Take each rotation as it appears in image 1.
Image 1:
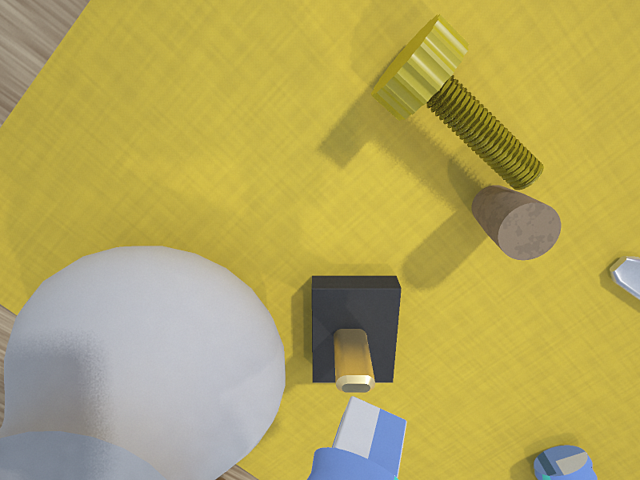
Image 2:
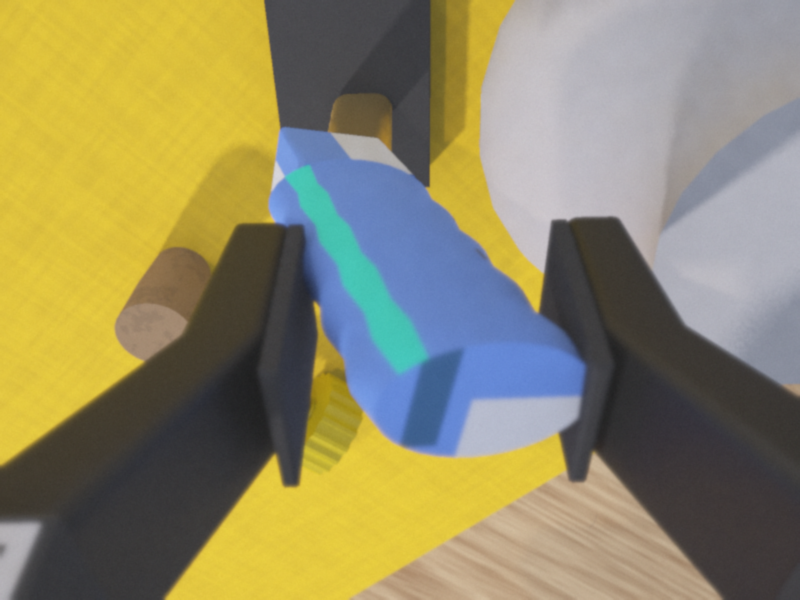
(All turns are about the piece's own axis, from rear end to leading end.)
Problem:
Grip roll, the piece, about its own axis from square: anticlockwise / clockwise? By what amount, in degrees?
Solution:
14° clockwise
